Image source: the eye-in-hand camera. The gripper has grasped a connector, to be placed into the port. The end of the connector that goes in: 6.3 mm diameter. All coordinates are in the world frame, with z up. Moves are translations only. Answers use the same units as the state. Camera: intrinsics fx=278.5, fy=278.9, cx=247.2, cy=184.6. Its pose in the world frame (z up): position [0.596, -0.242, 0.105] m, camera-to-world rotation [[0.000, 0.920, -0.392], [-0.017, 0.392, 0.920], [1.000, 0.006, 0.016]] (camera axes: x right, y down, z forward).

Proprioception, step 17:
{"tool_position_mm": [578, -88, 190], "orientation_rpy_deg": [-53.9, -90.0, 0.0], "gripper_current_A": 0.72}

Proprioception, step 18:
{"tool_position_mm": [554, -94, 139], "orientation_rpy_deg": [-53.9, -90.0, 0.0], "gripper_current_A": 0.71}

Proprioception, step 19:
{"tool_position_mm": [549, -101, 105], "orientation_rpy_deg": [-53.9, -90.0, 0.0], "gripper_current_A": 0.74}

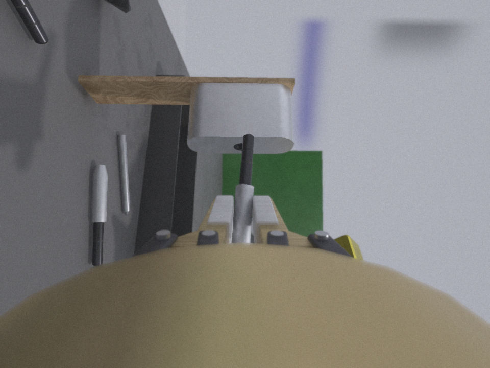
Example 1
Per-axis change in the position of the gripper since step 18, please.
[-5, -7, -34]
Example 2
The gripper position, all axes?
[549, -101, 105]
